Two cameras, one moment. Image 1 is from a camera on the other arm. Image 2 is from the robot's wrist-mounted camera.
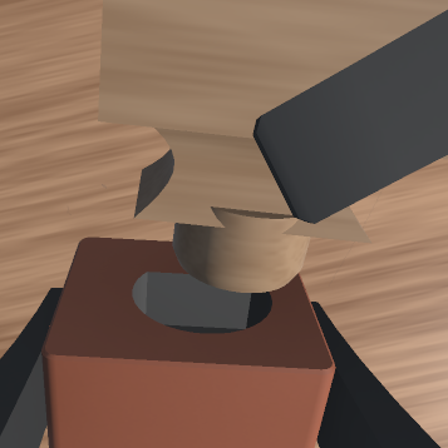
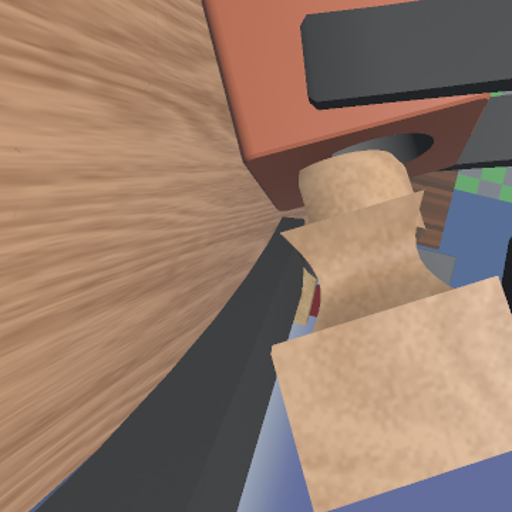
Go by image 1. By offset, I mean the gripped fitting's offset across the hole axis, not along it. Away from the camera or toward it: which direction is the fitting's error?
Away from the camera.
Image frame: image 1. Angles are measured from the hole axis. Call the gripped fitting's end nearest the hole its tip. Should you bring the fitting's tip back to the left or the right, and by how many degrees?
The right, 3°
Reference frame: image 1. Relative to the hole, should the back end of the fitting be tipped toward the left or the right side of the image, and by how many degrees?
Toward the left side, 3 degrees
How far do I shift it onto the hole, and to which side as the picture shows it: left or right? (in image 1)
5.9 mm to the left
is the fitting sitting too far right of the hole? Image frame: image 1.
yes
